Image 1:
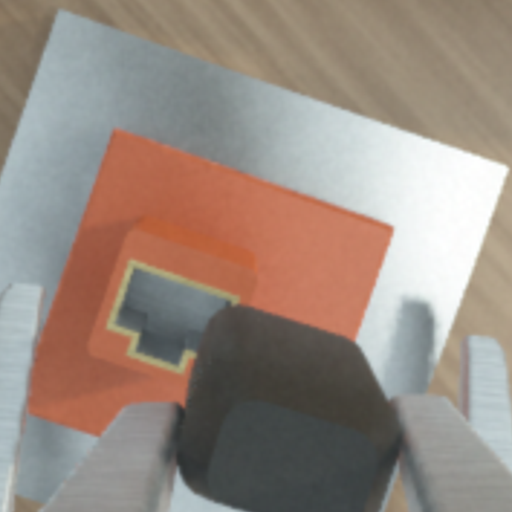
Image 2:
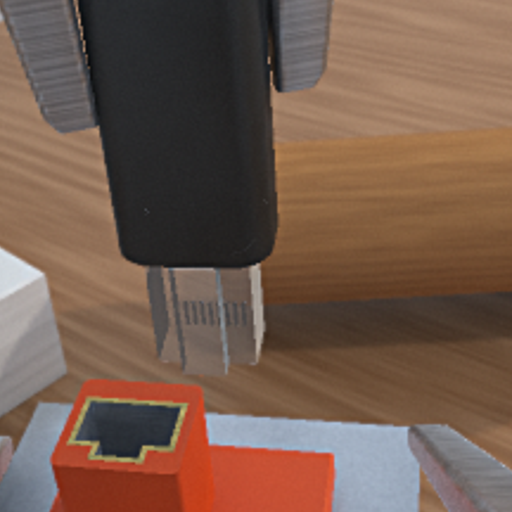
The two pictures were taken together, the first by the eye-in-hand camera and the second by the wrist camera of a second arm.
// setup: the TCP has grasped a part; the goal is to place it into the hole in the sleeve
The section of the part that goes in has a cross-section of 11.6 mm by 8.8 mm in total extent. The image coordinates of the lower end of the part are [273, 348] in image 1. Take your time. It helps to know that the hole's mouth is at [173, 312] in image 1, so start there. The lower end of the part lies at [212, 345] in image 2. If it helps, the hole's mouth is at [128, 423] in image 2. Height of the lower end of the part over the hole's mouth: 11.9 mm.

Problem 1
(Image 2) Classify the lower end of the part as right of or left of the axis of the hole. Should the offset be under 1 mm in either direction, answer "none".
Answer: Right
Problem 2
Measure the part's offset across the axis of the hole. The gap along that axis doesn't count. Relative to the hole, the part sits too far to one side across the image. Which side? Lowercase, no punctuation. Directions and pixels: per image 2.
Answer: right
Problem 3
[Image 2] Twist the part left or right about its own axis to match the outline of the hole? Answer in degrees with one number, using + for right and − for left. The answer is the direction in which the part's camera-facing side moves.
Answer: -1
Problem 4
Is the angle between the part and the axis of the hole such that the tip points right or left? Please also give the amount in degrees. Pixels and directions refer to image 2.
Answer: 0°
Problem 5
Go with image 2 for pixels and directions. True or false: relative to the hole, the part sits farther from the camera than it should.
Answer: False
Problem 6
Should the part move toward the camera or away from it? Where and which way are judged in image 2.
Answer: away
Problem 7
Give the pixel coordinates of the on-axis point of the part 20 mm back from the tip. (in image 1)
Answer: [279, 386]
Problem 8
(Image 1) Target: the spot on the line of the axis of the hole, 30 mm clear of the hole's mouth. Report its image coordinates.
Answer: [159, 361]
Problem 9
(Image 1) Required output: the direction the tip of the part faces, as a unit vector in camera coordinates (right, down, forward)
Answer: [-0.05, -0.04, 1.00]
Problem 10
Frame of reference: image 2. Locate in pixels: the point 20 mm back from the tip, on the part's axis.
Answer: [196, 200]
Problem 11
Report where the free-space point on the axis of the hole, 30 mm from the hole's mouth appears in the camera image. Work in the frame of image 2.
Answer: [90, 222]
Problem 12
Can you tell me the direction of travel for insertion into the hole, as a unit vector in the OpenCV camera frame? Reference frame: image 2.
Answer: [0.08, 0.82, 0.57]
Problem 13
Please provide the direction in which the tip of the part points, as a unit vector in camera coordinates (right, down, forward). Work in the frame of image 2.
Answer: [0.08, 0.82, 0.57]
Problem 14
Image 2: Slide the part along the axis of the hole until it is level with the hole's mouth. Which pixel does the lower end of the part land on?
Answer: [220, 419]
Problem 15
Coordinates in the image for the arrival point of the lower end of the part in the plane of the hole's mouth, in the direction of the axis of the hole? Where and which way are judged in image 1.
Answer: [271, 329]
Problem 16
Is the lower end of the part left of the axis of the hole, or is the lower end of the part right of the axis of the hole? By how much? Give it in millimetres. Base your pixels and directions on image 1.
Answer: 11.5 mm right
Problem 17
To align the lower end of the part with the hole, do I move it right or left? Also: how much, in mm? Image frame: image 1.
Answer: 11.5 mm left
